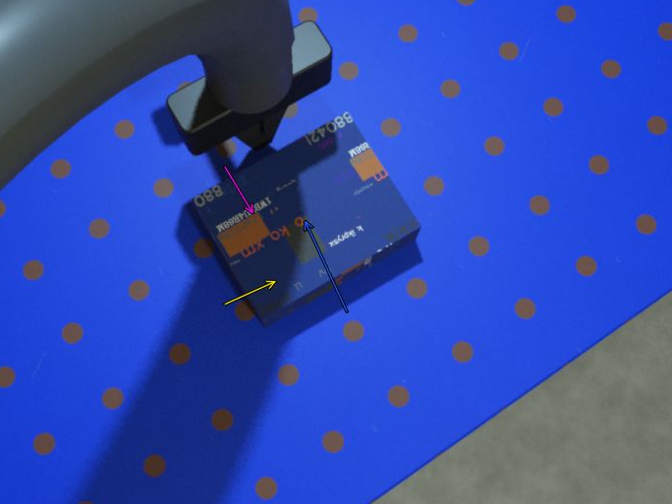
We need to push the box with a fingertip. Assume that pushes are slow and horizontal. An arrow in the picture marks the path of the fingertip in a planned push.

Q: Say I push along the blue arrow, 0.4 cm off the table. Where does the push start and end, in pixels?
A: From (346, 311) to (305, 221)

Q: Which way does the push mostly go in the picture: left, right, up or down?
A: up

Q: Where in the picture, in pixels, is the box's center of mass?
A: (306, 219)

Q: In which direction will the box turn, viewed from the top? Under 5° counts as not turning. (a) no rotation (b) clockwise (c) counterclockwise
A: a
